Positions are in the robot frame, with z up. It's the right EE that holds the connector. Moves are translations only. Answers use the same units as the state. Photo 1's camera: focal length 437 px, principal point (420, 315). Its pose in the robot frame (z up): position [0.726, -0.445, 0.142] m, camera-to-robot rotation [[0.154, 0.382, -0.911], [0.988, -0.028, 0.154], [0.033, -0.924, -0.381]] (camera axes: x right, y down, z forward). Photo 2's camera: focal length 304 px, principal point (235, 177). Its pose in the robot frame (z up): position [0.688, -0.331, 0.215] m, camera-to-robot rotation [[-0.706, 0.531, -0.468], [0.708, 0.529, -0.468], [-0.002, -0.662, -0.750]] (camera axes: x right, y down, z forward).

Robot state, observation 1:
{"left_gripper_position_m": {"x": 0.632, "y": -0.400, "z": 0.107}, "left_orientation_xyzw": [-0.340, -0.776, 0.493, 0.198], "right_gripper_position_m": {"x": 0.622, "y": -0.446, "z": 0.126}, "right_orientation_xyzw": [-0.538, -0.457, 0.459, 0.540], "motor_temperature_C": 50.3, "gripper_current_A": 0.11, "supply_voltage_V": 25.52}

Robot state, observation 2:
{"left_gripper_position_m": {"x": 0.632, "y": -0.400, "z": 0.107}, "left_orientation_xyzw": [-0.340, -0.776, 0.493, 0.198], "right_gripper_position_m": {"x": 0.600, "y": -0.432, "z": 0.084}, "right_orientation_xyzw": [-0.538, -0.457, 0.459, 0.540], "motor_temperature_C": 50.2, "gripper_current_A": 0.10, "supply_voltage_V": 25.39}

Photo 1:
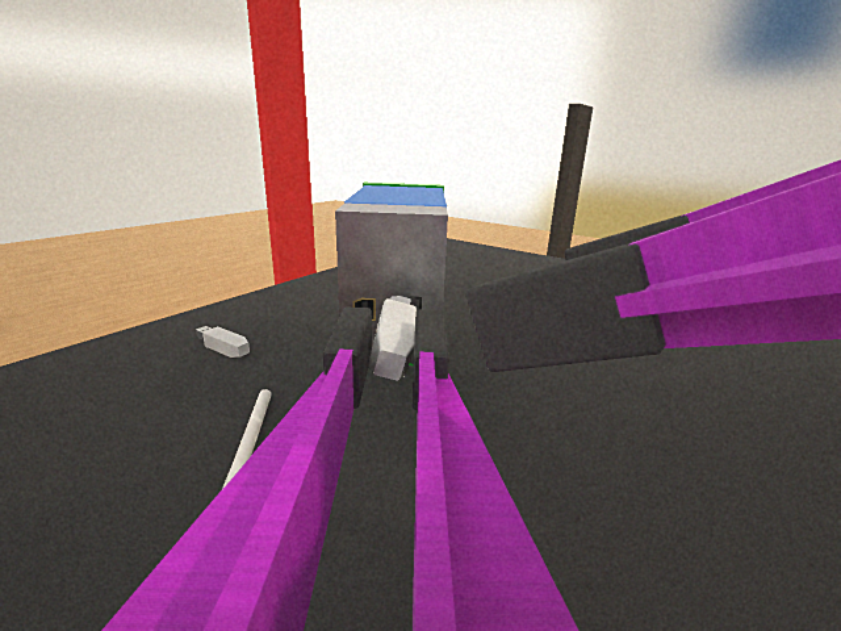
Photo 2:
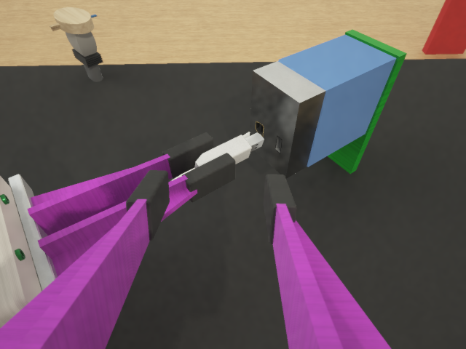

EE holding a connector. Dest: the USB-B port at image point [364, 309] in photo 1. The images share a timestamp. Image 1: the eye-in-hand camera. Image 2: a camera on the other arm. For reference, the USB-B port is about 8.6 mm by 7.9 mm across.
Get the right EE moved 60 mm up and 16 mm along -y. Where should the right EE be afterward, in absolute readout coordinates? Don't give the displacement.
{"x": 0.600, "y": -0.448, "z": 0.144}
